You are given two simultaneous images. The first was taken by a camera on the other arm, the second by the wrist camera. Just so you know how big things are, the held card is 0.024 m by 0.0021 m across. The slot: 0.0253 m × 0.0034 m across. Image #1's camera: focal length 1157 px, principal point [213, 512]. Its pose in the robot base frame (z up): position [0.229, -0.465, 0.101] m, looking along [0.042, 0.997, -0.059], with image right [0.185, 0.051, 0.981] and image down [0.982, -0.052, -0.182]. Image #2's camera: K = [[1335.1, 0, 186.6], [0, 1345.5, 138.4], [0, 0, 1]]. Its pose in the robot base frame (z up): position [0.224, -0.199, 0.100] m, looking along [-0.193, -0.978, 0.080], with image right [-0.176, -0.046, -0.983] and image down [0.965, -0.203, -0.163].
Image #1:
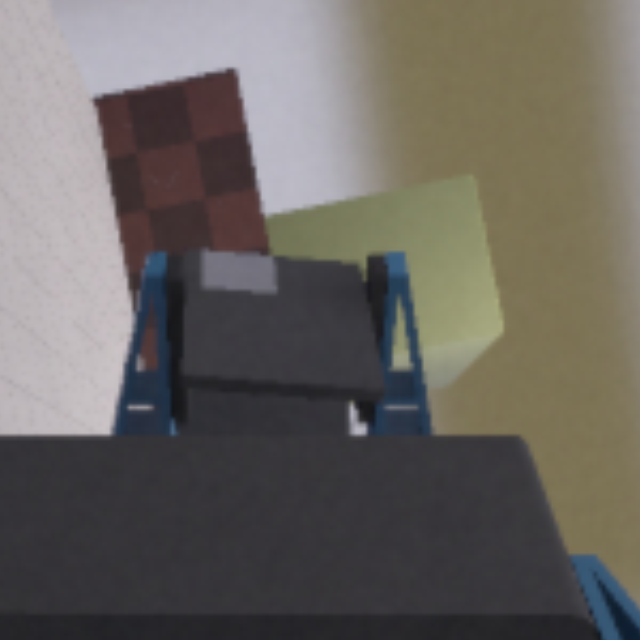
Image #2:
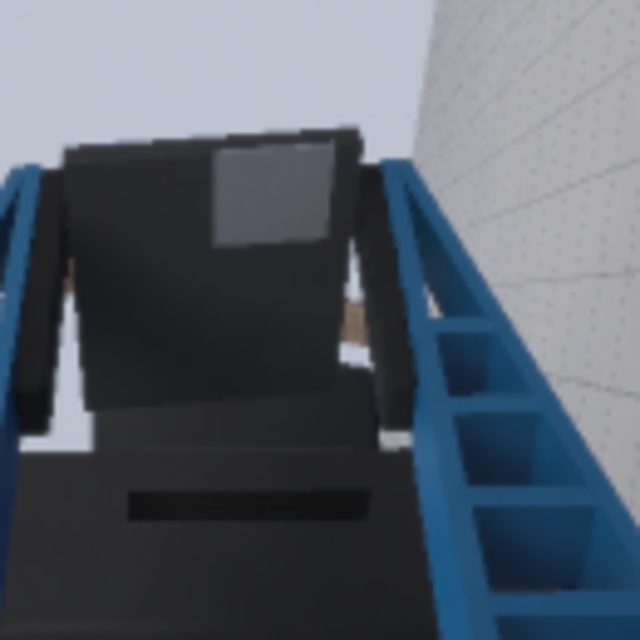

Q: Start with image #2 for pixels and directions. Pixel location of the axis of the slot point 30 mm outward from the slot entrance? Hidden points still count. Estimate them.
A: [254, 325]

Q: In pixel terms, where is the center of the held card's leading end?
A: [209, 394]

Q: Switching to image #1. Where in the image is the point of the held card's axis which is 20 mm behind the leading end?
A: [276, 305]

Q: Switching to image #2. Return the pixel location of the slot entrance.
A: [249, 505]

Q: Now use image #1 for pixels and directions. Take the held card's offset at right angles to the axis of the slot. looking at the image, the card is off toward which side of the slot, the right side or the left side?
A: the right side

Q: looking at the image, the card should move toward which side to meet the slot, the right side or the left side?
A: the left side

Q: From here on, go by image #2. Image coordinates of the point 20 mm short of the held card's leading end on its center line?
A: [211, 248]

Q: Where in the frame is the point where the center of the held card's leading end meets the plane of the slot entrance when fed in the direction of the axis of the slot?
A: [210, 488]

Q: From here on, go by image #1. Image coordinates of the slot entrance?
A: [249, 486]

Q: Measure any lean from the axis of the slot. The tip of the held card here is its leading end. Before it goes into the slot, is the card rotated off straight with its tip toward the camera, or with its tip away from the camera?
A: It's rotated with its tip away from the camera.

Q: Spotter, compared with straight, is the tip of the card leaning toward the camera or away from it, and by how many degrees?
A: Away from the camera, 3°

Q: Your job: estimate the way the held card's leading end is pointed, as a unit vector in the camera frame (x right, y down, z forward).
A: [0.00, 0.63, -0.77]

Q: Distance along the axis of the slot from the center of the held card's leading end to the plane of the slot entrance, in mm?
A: 17 mm

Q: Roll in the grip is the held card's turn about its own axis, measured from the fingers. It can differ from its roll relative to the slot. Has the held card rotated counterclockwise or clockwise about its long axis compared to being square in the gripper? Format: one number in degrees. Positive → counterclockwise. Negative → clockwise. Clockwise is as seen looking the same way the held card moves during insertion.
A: 6

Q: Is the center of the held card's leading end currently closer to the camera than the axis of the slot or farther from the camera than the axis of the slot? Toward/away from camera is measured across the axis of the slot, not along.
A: Closer

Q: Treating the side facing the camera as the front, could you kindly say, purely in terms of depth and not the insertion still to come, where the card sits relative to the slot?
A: In front of it

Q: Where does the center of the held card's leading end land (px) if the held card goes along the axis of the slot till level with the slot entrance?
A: [288, 471]

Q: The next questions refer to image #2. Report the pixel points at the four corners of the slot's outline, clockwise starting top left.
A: [127, 491], [371, 489], [374, 519], [126, 521]

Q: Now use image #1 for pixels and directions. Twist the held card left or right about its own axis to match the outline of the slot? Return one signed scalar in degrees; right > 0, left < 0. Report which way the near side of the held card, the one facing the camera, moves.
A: -6

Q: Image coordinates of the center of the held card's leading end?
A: [283, 389]
